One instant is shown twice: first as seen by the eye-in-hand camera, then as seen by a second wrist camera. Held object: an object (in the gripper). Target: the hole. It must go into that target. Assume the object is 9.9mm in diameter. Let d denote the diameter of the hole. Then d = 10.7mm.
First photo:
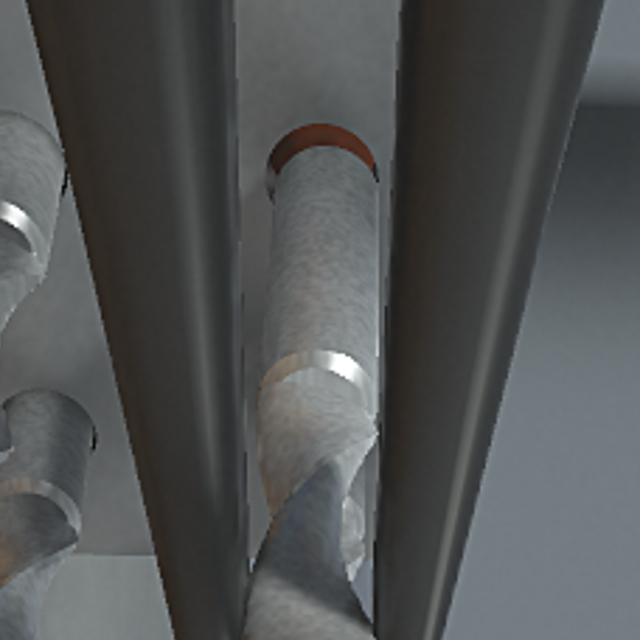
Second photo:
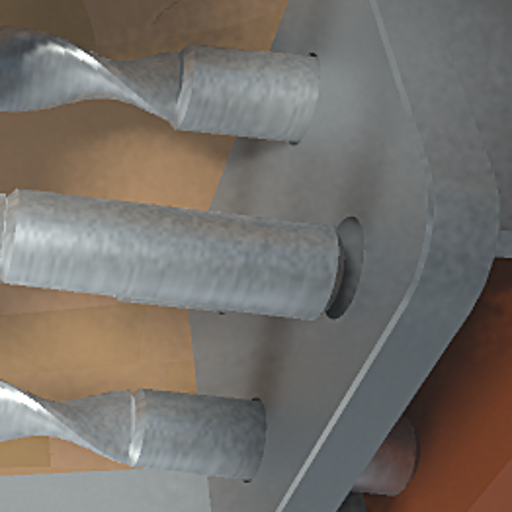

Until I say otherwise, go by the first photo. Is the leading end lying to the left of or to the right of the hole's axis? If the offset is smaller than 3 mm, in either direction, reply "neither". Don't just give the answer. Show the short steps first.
Leading end at [327, 192], hole at [321, 179]
Gap along the axis ≈ 1.2 mm
Pushed straight in, it lands at [327, 185]
Its miss has a component of 5.2 px to the right
Scale that way ≈ 10.56 px/mm
Offset = 5.2 / 10.56 = 0.5 mm
=> neither
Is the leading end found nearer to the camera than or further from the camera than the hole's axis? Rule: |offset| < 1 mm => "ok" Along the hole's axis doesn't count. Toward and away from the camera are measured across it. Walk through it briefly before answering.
The first photo: leading end at [327, 192], hole at [321, 179]
The second photo: leading end at [328, 274], hole at [341, 268]
Let g be the gap along the axis, d the offset away from the first photo's camera, and s the offset to the right in the first photo
s ≈ 0.5 mm
In the first photo it looks 1.1 mm out along the axis: 0.47 g + 0.88 d = 1.1
In the second photo it looks 1.1 mm out along the axis: 0.94 g + 0.23 d - 0.27 s = 1.1
Solving: g = 1.2 mm, d = 0.6 mm
=> ok
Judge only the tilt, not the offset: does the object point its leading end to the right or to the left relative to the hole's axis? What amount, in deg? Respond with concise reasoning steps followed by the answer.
Leading end at [327, 192]
50 mm back along its center line: [312, 532]
If it were straight, that would be at [326, 532]
The difference has a component of 13.7 px to the left
At about 13.08 px/mm, that's 13.7 / 13.08 = 1.0 mm
Its rear end leans asin(1.0 / 50) = 1° that way, so its leading end points to the right
=> right, 1 degree
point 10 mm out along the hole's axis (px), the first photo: [321, 236]
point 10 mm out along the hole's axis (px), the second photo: [246, 258]
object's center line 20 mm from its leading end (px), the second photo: [138, 251]
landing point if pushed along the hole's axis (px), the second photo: [340, 275]
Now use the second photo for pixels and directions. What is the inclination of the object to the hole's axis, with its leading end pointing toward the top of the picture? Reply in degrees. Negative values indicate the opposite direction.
-1
